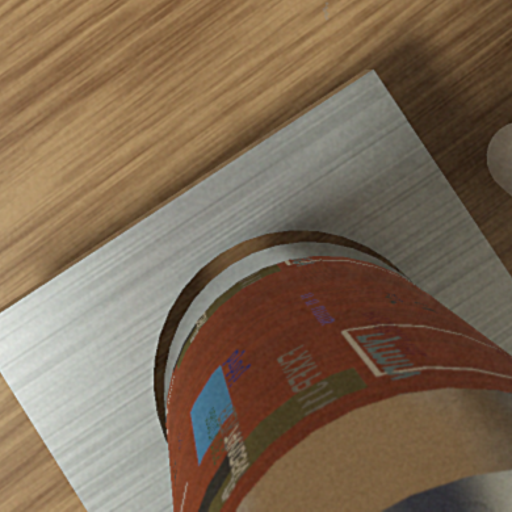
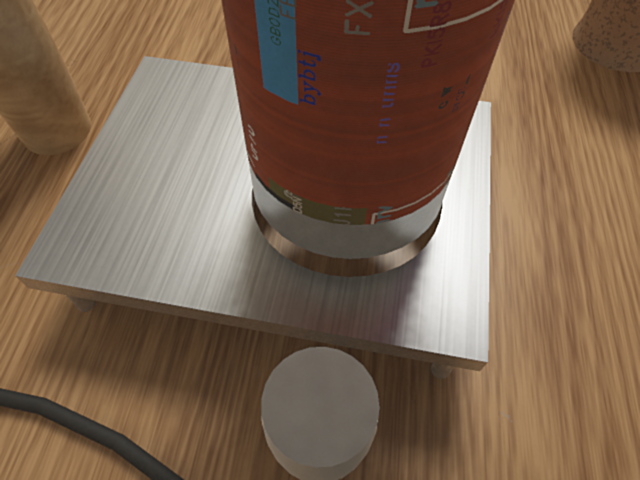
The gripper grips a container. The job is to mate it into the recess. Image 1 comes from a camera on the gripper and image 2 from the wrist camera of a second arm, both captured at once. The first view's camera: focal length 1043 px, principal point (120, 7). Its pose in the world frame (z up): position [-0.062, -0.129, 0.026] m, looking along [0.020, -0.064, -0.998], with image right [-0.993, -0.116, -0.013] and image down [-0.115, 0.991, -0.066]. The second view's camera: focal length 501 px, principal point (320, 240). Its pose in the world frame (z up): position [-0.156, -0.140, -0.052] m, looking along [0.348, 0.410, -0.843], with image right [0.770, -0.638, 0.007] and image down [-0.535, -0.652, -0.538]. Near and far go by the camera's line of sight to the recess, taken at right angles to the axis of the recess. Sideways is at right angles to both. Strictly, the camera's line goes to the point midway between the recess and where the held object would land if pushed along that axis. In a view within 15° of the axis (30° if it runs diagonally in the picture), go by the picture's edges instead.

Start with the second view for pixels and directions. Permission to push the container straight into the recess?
Yes. It's lined up and straight, so slide it straight in.
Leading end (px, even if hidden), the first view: (309, 387)
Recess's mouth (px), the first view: (301, 380)
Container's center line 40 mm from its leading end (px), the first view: (360, 479)
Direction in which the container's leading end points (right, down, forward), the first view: [0.02, 0.07, 1.00]
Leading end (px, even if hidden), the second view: (347, 181)
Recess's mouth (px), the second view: (347, 192)
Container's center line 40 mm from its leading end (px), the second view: (359, 48)
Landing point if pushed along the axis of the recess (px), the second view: (346, 194)
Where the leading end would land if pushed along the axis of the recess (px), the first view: (304, 378)
